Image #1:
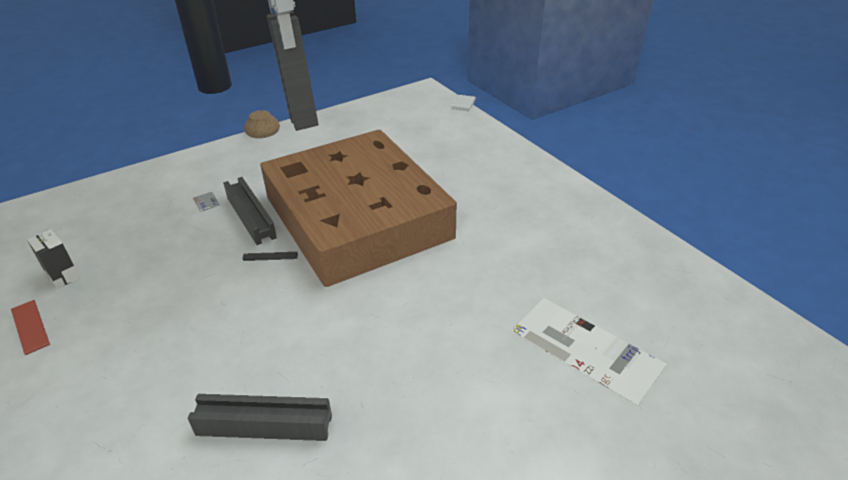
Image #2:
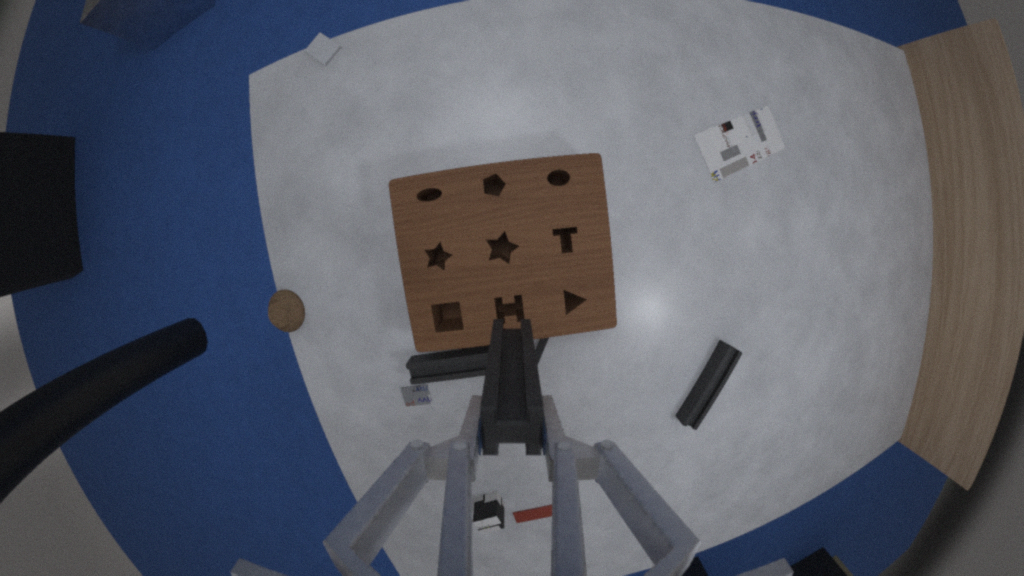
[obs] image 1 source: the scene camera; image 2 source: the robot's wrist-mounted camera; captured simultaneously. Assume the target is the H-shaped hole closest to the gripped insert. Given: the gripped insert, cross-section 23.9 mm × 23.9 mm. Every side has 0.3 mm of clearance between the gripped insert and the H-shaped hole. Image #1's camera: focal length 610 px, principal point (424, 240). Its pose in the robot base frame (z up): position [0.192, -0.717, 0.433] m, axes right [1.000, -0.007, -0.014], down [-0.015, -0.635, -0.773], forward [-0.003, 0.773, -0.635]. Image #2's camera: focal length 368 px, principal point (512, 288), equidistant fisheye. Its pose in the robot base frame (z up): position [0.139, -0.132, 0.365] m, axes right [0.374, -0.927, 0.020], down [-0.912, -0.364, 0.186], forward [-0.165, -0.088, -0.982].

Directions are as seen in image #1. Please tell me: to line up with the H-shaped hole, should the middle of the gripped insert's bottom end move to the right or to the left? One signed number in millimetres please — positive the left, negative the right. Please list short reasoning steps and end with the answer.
Tip at (304, 123), H-shaped hole at (312, 193)
Gap along the axis ≈ 85.3 mm
Pushed straight in, it lands at (315, 193)
Its miss has a component of 3.4 px to the right
Scale that way ≈ 0.92 px/mm
Offset = 3.4 / 0.92 = 3.7 mm
Answer: 3.7
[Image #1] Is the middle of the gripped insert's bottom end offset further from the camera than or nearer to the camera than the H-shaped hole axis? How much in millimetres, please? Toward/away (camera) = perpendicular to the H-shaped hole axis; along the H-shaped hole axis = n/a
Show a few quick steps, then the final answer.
Image #1: tip at (304, 123), H-shaped hole at (312, 193)
Image #2: tip at (512, 335), H-shaped hole at (509, 309)
Let g be the gap along the axis, d the offset away from image #1's camera, and s the offset to the right in image #1
s ≈ 3.7 mm
In image #1 it looks 70.6 mm out along the axis: 0.83 g + 0.56 d = 70.6
In image #2 it looks 0.6 mm across the axis (right is positive): -0.98 d + 0.22 s = 0.6
Solving: g = 84.9 mm, d = 0.2 mm
Answer: Further, 0.2 mm
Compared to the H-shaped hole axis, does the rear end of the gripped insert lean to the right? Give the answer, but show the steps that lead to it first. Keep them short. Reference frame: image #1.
Tip at (304, 123)
50 mm back along its center line: (294, 77)
If it were straight, that would be at (297, 77)
The difference has a component of 2.6 px to the left
At about 1.06 px/mm, that's 2.6 / 1.06 = 2.5 mm
Its rear end leans asin(2.5 / 50) = 3° that way, so its tip points to the right
Answer: No
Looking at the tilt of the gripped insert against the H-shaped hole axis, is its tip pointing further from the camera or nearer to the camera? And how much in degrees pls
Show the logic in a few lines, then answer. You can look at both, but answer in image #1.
If it were straight, the gripped insert would be seen about 62° from end-on
It's seen about 63° from end-on
Its rear end leans 63 - 62 = 1° further from the camera, so its tip points nearer to the camera
Answer: Nearer, 1°
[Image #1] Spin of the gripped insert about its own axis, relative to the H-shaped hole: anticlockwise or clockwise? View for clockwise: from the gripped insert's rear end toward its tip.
Clockwise
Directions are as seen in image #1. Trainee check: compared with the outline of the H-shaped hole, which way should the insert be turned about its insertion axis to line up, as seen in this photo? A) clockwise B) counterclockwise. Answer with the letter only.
B
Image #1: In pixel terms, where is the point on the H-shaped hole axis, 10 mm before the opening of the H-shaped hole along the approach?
(310, 186)
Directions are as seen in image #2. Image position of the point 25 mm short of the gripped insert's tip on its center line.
(512, 350)
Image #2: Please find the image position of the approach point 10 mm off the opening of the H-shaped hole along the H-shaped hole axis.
(509, 312)
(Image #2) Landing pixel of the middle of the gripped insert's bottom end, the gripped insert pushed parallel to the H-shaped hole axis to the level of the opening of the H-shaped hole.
(510, 305)
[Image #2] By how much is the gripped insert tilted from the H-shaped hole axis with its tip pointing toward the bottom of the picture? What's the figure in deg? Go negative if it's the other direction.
-3
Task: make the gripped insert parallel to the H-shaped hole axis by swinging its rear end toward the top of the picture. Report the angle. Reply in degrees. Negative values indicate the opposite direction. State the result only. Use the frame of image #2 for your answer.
3
